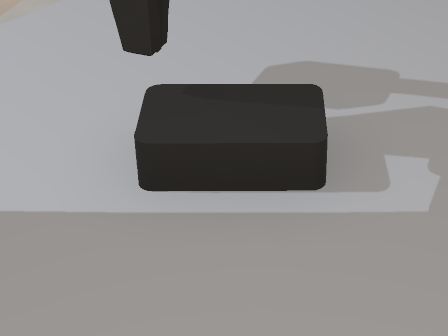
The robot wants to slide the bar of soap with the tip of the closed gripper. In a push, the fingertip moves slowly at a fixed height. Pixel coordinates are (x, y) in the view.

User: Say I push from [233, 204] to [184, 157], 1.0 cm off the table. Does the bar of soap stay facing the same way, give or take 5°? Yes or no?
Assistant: No
